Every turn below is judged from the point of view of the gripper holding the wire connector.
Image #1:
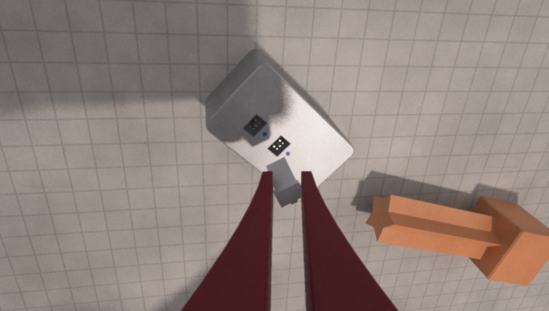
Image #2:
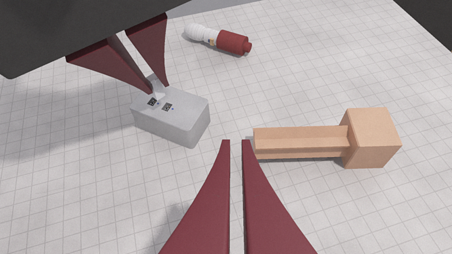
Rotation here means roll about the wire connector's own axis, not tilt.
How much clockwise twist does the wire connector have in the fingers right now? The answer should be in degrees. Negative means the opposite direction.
-23.6
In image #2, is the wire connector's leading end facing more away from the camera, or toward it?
Away
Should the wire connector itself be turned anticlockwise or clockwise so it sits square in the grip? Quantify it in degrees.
23.6 degrees clockwise
